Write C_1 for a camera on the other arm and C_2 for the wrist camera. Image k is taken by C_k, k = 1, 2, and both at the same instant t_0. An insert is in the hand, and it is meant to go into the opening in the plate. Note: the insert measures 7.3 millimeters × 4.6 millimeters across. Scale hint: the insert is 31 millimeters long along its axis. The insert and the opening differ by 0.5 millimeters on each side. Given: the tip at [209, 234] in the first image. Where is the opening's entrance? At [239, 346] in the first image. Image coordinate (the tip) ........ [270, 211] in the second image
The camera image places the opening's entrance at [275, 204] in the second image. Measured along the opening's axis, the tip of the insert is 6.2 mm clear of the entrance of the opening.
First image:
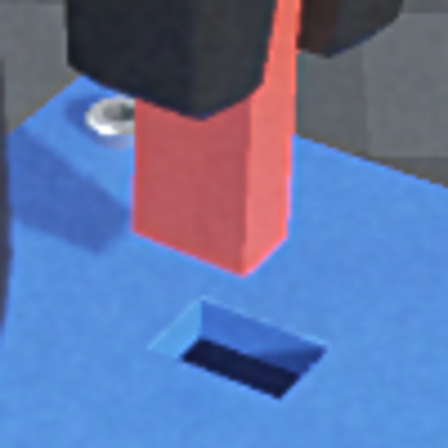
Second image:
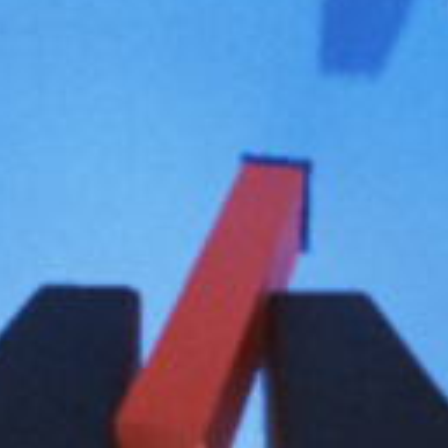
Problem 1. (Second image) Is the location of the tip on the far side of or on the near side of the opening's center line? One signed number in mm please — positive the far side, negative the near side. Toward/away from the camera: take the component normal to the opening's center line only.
-3
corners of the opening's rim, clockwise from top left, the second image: [241, 153], [311, 159], [308, 253], [240, 246]
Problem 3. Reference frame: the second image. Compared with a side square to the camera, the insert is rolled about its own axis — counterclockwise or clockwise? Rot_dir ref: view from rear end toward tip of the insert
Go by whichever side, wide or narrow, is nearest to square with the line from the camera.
counterclockwise
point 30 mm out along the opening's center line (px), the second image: [185, 435]
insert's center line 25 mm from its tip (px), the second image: [186, 417]
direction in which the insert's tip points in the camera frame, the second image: [0.30, -0.43, 0.85]
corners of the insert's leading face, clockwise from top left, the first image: [131, 232], [176, 193], [286, 237], [243, 277]
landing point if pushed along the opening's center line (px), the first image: [206, 325]
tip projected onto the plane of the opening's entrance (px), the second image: [283, 176]
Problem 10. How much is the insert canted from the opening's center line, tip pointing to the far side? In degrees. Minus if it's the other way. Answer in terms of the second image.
-1
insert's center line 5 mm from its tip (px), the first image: [212, 159]
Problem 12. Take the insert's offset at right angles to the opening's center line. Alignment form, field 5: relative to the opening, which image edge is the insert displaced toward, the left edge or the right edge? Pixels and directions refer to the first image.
Left edge
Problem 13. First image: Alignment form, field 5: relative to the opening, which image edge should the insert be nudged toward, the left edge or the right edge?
Right edge
